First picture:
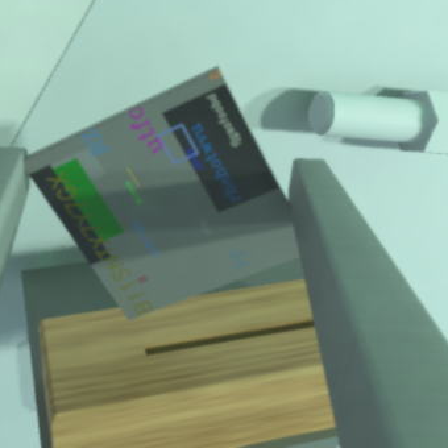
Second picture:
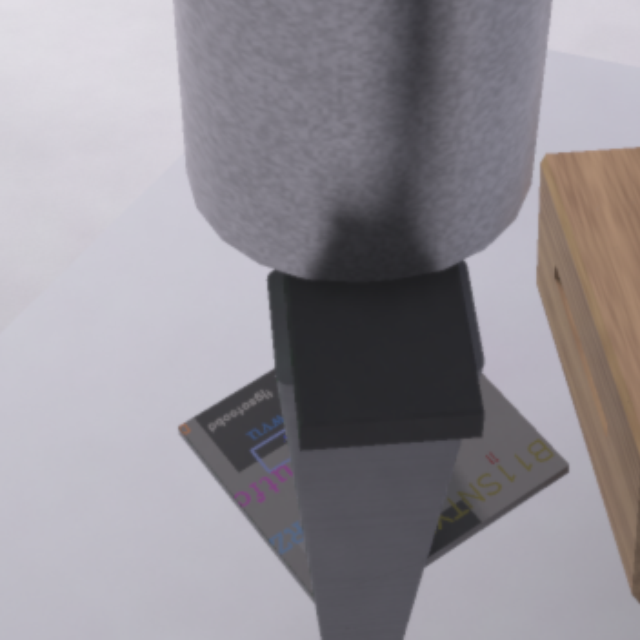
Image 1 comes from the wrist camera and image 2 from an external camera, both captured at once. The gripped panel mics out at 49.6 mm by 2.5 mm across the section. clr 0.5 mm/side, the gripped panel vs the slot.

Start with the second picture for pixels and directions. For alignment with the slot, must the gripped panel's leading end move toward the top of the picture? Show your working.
Leading end at (483, 377), slot at (579, 346)
Gap along the axis ≈ 19.3 mm
Pushed straight in, it lands at (587, 369)
Its miss has a component of 23.7 px toward the bottom of the picture
Scale that way ≈ 5.36 px/mm
Offset = 23.7 / 5.36 = 4.4 mm
Answer: yes
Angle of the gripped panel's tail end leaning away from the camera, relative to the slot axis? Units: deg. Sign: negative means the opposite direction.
-15
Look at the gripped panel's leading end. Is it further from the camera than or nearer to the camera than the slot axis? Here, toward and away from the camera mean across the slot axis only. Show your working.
The second picture: leading end at (483, 377), slot at (579, 346)
The first picture: leading end at (217, 284), slot at (238, 334)
Let g be the gap along the axis, d the offset away from the second picture's camera, and s the offset downward in the second picture
s ≈ 4.4 mm
In the second picture it looks 17.9 mm out along the axis: 0.98 g + 0.18 d = 17.9
In the first picture it looks 10.9 mm out along the axis: 0.69 g + 0.65 d + 0.32 s = 10.9
Solving: g = 19.4 mm, d = -5.9 mm
Answer: nearer
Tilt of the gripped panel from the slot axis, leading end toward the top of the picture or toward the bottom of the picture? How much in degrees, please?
26 degrees up
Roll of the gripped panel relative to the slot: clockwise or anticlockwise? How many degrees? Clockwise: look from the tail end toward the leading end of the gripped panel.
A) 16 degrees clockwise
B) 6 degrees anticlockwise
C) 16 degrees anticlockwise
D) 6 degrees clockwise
A
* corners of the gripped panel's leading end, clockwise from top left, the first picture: (129, 314), (311, 245), (312, 252), (129, 321)
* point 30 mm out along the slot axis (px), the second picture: (421, 358)
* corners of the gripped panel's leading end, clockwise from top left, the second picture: (404, 289), (570, 464), (569, 472), (404, 297)
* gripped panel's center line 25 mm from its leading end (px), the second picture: (374, 447)
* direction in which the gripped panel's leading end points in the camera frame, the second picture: [0.82, -0.47, 0.32]
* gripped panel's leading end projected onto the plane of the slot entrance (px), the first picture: (211, 339)
